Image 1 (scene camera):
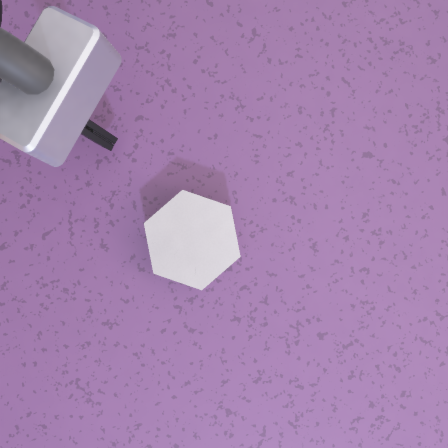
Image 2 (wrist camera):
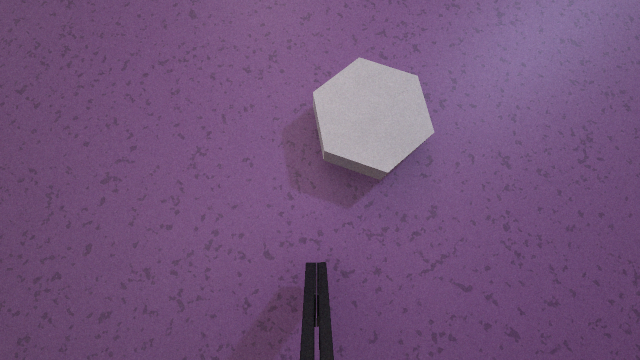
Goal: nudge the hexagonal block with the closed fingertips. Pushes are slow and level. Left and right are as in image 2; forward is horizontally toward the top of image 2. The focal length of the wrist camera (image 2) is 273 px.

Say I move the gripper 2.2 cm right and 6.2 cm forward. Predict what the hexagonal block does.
It slides along with almost no turn.
